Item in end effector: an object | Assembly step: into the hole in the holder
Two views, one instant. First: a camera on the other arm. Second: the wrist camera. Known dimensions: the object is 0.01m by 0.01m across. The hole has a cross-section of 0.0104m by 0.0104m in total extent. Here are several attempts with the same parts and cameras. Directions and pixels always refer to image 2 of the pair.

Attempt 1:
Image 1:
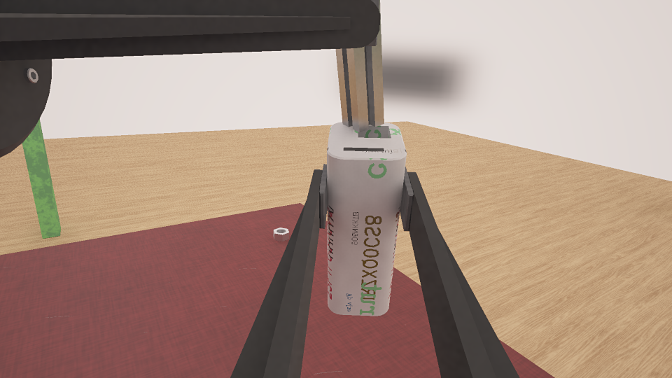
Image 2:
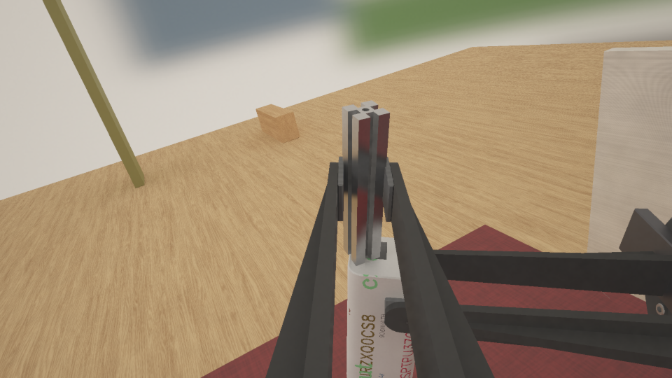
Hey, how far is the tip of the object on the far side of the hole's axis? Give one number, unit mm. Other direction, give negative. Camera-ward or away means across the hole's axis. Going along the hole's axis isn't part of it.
-3.3
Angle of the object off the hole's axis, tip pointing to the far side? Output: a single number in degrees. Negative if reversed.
6
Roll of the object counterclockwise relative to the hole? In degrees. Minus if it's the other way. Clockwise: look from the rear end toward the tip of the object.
34
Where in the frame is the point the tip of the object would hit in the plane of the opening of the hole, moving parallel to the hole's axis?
(361, 254)
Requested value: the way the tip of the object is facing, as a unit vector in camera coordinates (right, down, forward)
[0.02, 0.81, 0.58]

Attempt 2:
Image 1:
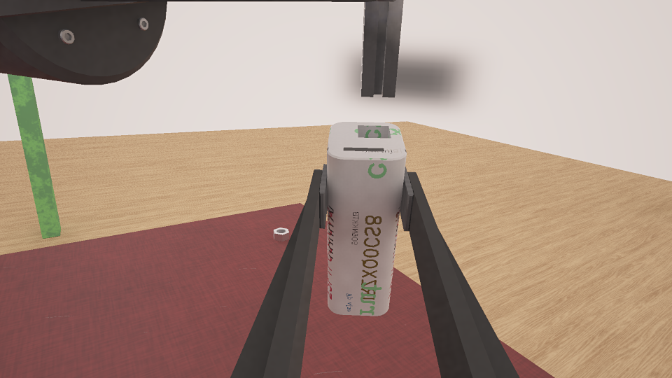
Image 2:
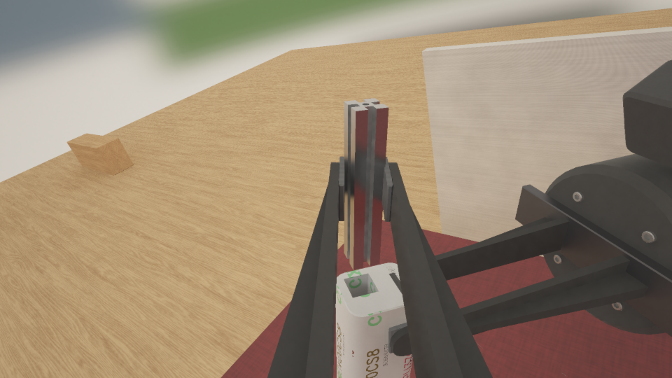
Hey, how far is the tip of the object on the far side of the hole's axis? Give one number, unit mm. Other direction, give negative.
0.2
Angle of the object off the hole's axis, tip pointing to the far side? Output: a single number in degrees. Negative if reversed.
0
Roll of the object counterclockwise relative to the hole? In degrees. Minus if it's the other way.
0
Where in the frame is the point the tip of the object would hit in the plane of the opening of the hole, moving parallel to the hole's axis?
(360, 284)
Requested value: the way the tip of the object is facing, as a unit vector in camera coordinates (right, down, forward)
[0.01, 0.87, 0.49]

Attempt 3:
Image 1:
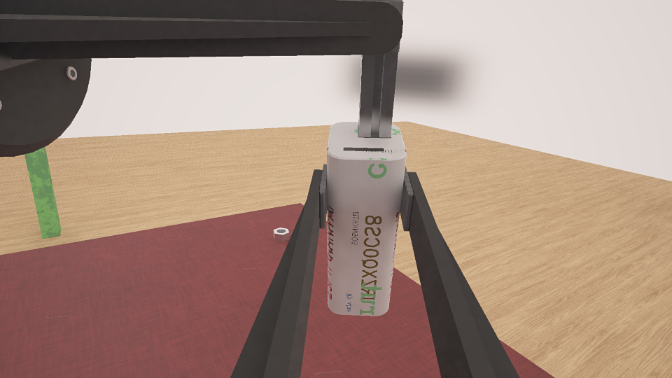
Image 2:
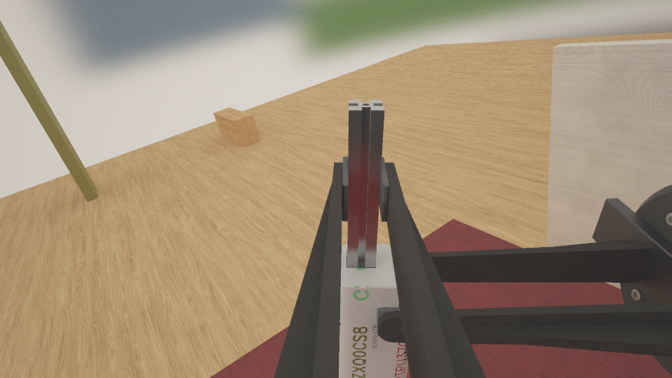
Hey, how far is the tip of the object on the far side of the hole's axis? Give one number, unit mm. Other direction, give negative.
0.0
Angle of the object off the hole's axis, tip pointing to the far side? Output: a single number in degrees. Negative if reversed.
0
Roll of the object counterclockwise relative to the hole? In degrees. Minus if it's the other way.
0
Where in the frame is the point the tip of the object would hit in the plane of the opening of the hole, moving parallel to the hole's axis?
(360, 258)
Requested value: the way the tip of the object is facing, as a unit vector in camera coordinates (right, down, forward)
[0.01, 0.87, 0.50]

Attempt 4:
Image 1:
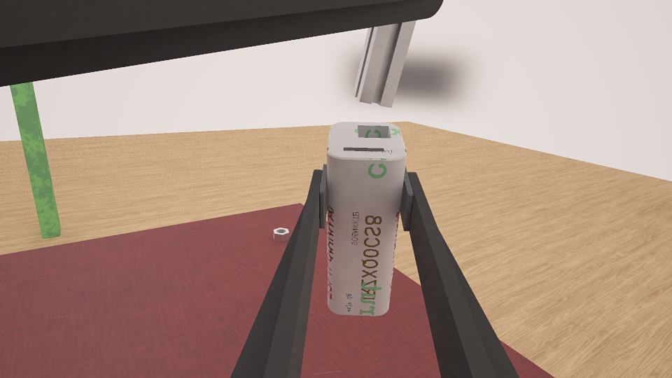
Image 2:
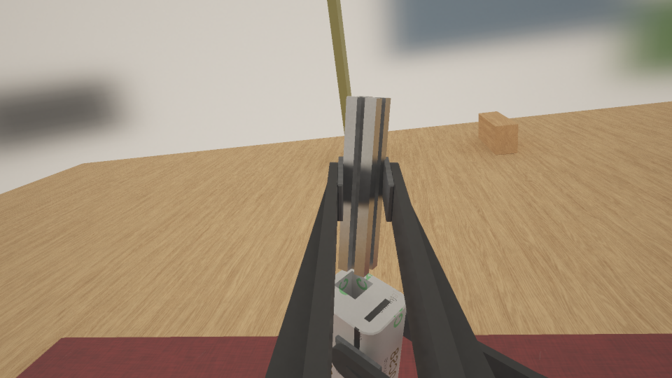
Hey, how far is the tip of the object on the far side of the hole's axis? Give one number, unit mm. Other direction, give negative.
-3.1
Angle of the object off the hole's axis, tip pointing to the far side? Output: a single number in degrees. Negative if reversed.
-14
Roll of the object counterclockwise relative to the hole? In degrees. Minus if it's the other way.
11
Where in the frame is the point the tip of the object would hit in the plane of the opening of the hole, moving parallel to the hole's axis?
(357, 290)
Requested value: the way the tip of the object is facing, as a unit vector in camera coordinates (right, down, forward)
[-0.04, 0.96, 0.28]
